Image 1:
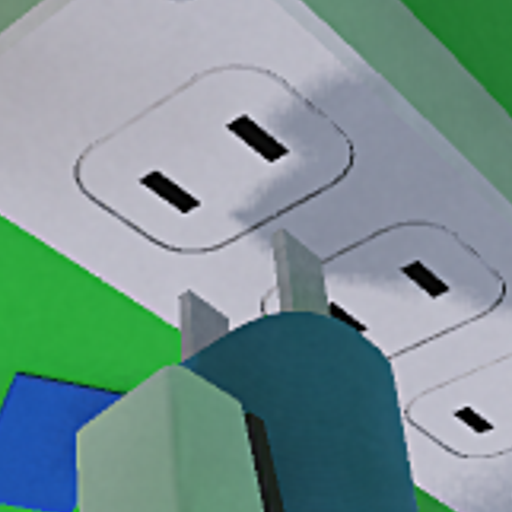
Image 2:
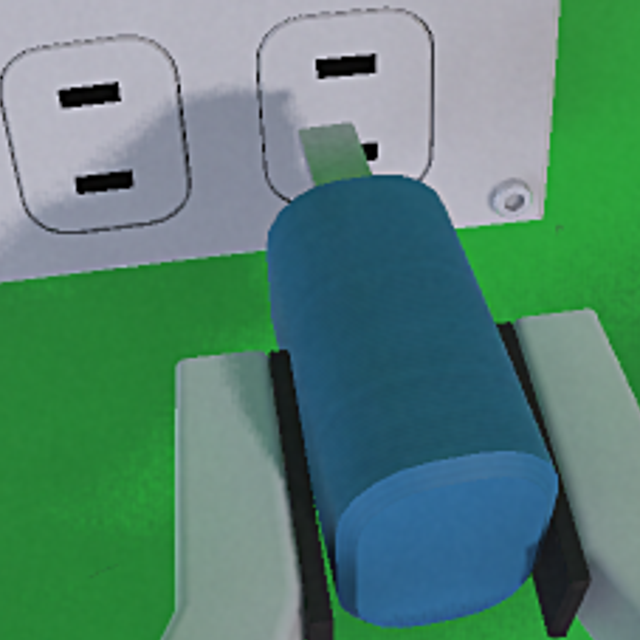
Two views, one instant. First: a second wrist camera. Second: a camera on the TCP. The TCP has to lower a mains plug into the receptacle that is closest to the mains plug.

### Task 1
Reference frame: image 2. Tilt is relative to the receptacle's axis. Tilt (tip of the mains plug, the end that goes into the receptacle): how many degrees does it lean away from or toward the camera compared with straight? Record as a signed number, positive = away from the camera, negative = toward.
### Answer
-7°
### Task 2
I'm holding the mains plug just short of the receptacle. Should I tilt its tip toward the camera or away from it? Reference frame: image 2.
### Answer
Away from the camera.
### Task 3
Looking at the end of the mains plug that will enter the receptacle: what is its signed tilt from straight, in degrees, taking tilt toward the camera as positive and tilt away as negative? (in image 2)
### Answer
7°
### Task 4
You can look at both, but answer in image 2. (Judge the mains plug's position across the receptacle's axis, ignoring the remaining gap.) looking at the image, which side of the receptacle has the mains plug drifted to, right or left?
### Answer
left
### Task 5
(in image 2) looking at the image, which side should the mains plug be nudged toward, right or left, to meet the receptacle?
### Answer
right
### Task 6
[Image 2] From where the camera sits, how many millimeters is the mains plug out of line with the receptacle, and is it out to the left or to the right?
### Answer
4.8 mm, to the left
